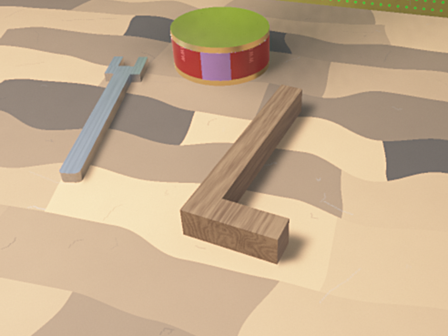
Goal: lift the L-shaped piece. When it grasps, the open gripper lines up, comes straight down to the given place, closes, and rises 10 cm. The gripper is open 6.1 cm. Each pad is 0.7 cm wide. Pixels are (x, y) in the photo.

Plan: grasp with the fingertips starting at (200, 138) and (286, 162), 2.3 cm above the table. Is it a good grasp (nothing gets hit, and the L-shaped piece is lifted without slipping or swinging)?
No.
